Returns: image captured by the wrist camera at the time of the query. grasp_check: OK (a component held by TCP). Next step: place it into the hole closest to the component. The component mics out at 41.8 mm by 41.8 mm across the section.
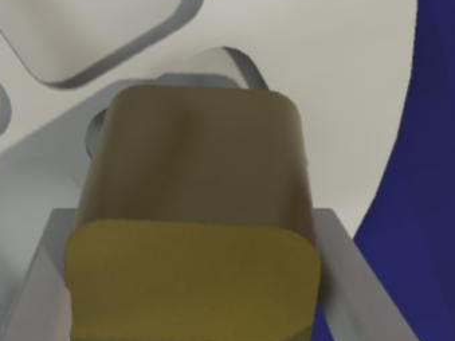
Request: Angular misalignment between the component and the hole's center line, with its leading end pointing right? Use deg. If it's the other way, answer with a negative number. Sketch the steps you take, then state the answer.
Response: Leading end at [200, 173]
50 mm back along its center line: [188, 319]
If it were straight, that would be at [227, 306]
The difference has a component of 41.2 px left
At about 5.84 px/mm, that's 41.2 / 5.84 = 7.1 mm
Its back end leans asin(7.1 / 50) = 8° that way, so its leading end points right
Answer: 8

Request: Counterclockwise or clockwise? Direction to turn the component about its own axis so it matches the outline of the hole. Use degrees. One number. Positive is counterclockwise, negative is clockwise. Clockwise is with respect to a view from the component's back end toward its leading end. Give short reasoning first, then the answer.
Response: Across its leading end, its midline runs from [107, 168] to [295, 177]
Matched to the hole, that would run from [121, 209] to [286, 133]
So it's rolled about 31° clockwise
Answer: 31

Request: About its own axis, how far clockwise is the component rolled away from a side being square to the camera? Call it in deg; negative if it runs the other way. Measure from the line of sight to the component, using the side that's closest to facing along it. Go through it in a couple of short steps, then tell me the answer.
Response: Across its leading end, its midline runs from [107, 168] to [295, 177]
Square to the camera, that would run from [107, 166] to [294, 180]
So it's rolled about 2° counterclockwise
Answer: -2

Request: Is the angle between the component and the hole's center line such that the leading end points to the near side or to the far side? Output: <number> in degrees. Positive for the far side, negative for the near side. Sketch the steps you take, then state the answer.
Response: If it were straight, the component would be seen about 28° from end-on
It's seen about 30° from end-on
Its back end leans 30 - 28 = 2° to the far side, so its leading end points to the near side
Answer: -2
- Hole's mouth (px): [198, 156]
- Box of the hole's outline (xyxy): [69, 30, 320, 262]
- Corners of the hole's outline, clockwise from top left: [69, 129], [236, 30], [320, 181], [165, 262]
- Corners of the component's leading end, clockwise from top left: [104, 82], [305, 90], [285, 254], [109, 244]
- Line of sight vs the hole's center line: 26°
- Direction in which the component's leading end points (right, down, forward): [0.10, -0.57, 0.81]
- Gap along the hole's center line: 9.8 mm
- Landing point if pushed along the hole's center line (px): [196, 154]
